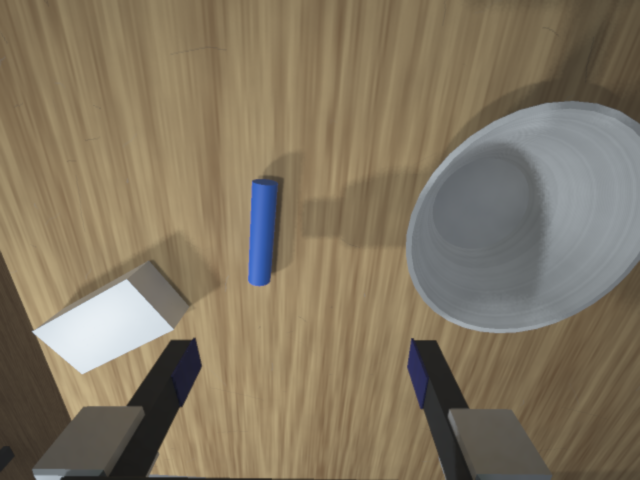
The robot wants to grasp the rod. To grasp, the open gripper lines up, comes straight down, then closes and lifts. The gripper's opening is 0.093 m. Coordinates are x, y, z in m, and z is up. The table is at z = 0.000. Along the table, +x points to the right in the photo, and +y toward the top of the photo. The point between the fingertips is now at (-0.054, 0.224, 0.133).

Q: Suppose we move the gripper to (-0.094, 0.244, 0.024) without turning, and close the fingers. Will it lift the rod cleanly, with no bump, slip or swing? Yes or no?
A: No

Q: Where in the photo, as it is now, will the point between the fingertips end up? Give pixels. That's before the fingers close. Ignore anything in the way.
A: (259, 223)

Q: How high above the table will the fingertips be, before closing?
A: 0.024 m

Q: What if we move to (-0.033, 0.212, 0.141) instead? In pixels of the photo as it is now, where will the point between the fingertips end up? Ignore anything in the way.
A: (349, 386)

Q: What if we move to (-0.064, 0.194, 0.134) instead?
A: (283, 399)

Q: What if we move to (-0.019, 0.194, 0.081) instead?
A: (363, 326)

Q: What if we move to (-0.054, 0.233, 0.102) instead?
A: (307, 293)

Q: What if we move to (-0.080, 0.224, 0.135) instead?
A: (242, 354)

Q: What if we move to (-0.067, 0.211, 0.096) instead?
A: (285, 320)

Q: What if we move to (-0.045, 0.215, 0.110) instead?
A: (323, 331)

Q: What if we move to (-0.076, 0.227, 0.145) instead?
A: (245, 366)
